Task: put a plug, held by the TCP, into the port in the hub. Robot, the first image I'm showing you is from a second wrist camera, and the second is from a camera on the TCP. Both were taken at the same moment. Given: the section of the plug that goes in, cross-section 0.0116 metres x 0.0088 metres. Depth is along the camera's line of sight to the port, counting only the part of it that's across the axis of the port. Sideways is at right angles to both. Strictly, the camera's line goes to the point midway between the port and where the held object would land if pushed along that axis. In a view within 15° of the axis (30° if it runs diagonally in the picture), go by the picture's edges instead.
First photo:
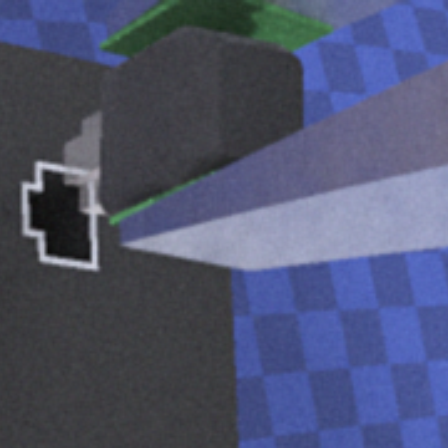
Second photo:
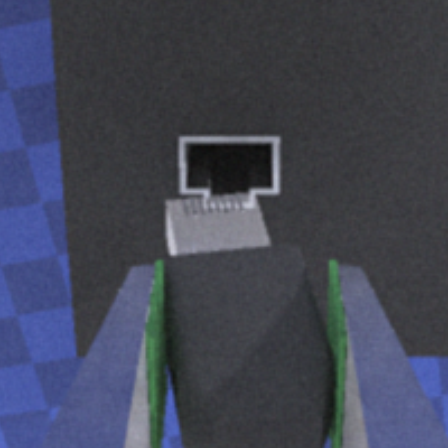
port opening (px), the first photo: (66, 215)
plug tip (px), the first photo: (104, 169)
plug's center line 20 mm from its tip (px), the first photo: (172, 140)
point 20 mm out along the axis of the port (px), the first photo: (152, 170)
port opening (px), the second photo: (229, 165)
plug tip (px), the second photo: (210, 215)
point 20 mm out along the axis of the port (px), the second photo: (227, 231)
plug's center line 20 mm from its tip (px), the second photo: (235, 316)
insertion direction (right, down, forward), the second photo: [0.00, -0.55, 0.83]
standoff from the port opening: 12.3 mm
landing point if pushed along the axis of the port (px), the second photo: (212, 176)
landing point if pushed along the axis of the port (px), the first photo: (54, 197)
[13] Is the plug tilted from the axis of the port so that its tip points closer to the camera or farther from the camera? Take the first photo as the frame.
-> farther
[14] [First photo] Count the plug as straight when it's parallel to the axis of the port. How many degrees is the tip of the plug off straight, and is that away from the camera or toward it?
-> 14°, away from the camera
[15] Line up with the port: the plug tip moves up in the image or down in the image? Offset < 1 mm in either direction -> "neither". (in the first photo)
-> down
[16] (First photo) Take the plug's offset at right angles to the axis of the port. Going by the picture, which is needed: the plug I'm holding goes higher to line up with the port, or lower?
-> lower
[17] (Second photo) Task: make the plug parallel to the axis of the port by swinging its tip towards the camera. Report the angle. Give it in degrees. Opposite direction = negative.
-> -10
